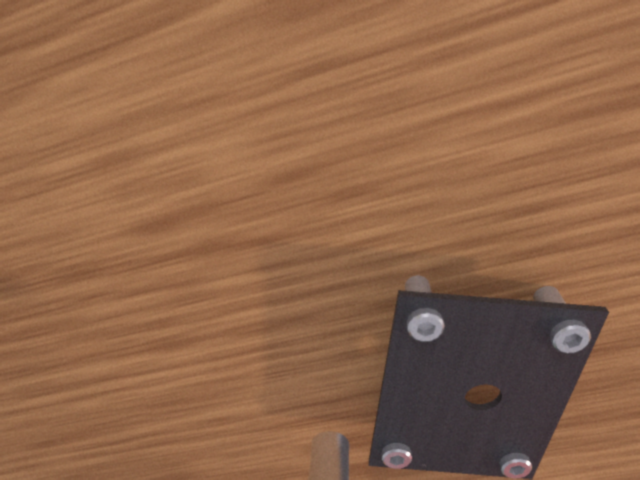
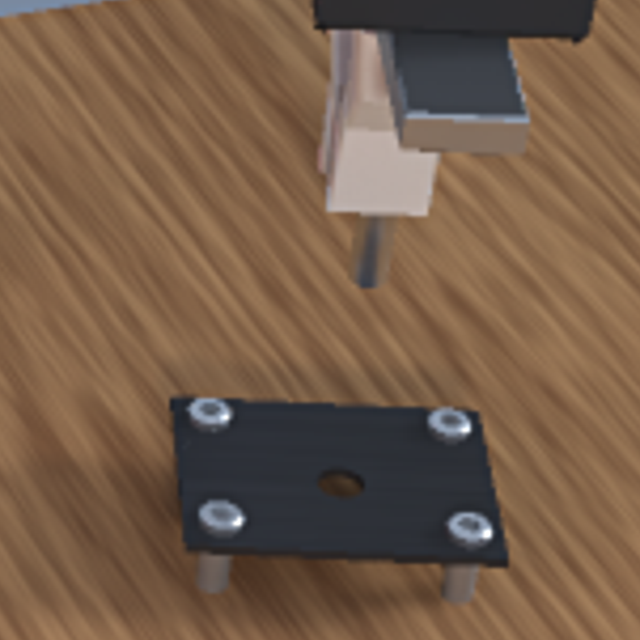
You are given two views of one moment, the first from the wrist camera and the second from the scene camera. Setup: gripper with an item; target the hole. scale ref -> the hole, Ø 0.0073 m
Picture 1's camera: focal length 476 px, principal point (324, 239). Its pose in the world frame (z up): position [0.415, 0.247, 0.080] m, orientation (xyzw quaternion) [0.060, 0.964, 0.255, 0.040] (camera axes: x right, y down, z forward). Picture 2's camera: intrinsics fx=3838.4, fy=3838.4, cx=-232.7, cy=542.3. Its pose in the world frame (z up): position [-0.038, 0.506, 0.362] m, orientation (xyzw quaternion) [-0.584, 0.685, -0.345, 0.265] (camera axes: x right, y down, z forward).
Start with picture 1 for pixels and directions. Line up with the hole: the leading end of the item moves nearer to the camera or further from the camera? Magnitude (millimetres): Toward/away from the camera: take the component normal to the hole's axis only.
12.2 mm further
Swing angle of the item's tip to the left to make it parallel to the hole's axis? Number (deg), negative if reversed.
0.0
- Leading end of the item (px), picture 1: (330, 442)
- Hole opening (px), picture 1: (483, 397)
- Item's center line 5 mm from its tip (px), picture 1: (329, 470)
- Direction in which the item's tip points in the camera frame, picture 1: [0.05, -0.50, 0.87]
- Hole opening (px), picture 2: (340, 483)
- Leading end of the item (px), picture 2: (366, 278)
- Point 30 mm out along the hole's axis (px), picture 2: (367, 321)
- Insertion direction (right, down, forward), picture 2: [-0.04, 0.78, 0.62]
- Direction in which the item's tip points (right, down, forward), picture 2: [-0.04, 0.78, 0.62]
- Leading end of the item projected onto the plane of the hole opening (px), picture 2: (352, 366)
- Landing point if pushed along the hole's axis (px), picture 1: (333, 368)
